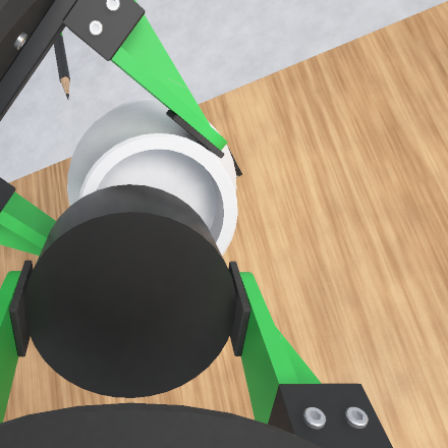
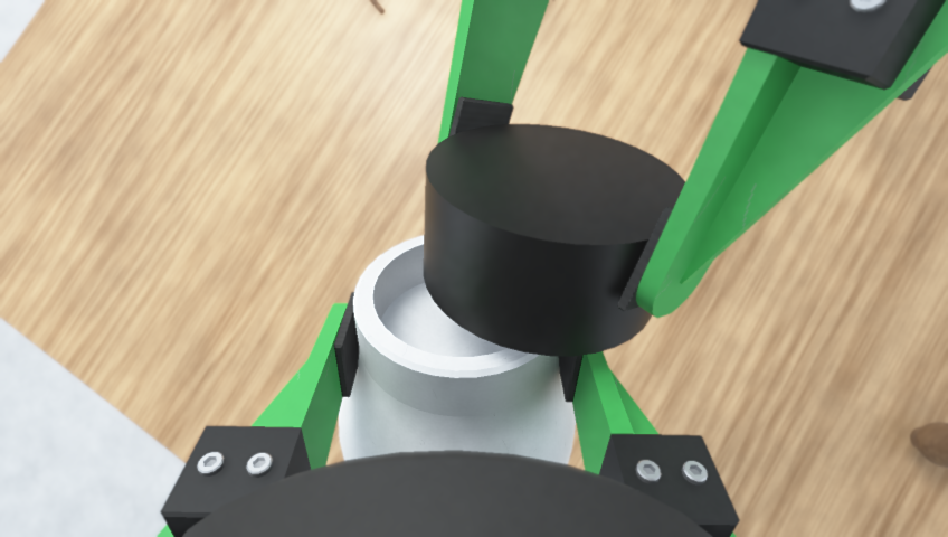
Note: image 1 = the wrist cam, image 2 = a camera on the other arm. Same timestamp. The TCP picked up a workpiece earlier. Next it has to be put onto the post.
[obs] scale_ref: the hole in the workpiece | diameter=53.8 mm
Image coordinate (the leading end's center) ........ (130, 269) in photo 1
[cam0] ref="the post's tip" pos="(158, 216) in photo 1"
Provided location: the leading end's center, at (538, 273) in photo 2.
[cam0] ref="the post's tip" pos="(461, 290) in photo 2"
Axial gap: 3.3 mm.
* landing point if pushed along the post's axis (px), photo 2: (536, 282)
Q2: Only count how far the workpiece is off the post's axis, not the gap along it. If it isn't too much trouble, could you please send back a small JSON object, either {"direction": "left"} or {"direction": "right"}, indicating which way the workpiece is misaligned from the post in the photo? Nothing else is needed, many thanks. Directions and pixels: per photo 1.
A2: {"direction": "left"}
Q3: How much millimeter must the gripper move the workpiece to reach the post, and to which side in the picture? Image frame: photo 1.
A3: 10.4 mm to the right
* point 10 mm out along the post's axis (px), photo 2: (462, 258)
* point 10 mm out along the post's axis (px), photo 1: (159, 224)
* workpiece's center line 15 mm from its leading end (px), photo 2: (547, 221)
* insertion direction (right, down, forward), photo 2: [-0.04, 0.78, 0.63]
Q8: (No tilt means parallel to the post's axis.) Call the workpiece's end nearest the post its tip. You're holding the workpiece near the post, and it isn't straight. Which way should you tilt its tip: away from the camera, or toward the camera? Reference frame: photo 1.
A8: away
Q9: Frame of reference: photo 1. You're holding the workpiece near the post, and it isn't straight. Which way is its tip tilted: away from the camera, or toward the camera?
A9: toward
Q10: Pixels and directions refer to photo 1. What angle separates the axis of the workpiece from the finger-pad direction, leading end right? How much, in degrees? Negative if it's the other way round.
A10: -1
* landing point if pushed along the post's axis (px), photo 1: (130, 265)
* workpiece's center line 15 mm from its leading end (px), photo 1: (131, 290)
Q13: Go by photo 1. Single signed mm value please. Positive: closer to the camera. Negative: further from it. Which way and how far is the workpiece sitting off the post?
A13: -16.5
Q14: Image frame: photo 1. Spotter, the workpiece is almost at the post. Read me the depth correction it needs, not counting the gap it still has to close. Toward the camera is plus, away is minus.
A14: +16.5 mm
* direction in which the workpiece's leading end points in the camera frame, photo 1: [-0.05, -0.35, 0.94]
